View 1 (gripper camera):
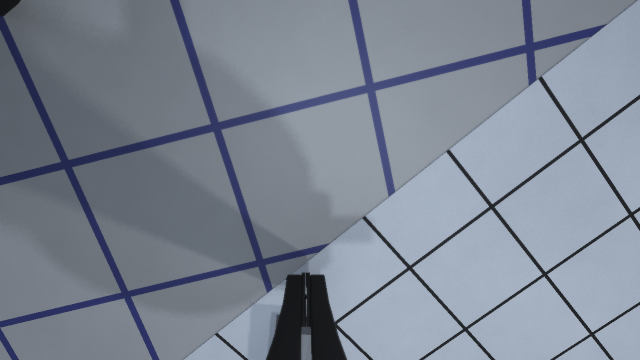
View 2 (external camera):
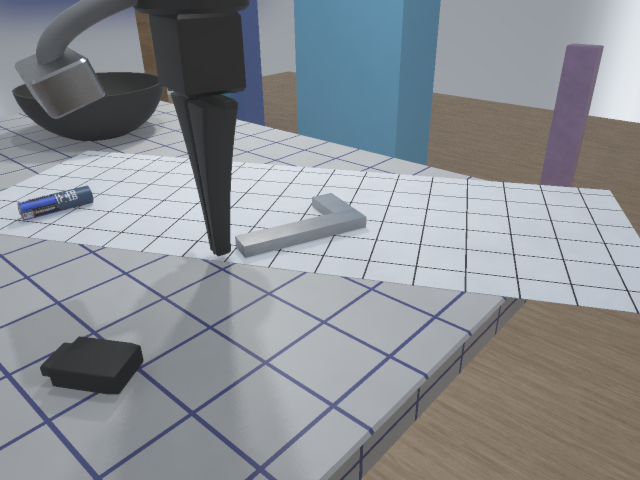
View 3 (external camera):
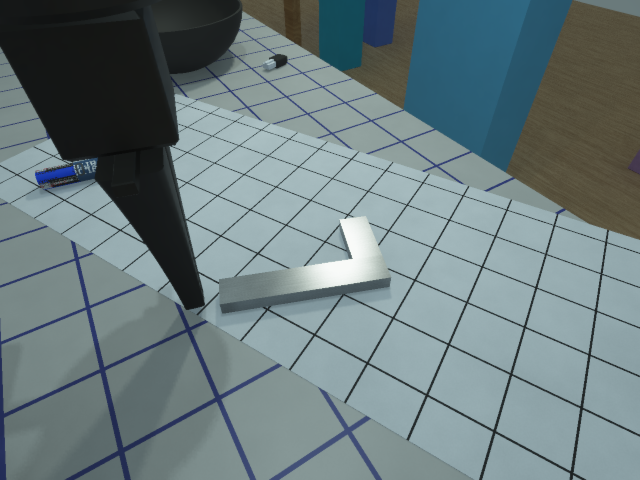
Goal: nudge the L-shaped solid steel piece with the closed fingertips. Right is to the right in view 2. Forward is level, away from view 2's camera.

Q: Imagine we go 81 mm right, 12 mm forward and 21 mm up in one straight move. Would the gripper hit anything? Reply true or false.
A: true
